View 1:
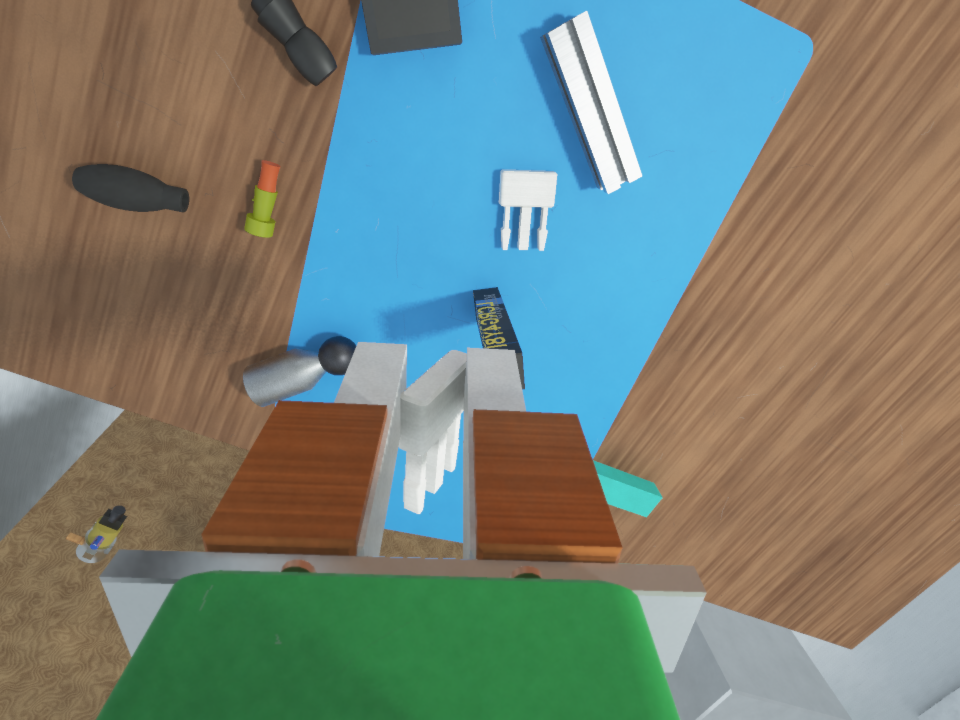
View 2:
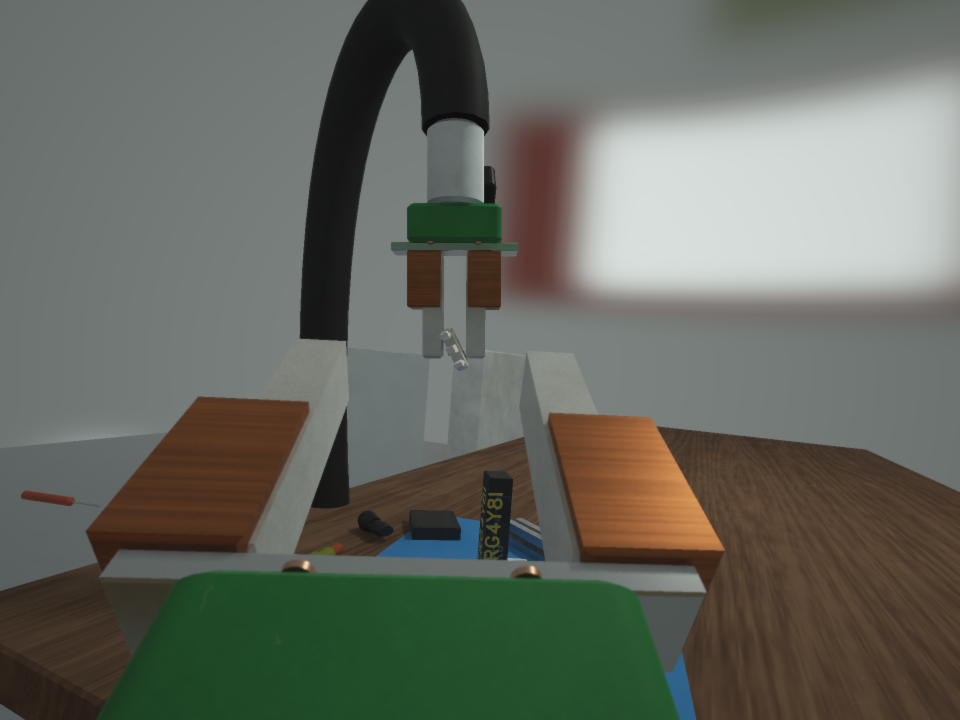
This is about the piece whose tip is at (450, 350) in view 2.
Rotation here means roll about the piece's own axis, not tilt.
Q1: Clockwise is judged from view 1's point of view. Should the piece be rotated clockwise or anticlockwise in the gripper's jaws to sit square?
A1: anticlockwise
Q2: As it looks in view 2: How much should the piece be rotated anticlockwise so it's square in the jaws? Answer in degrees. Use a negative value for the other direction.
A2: -26
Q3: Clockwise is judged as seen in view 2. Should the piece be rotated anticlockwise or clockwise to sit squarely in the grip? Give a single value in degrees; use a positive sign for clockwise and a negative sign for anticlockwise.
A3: +26
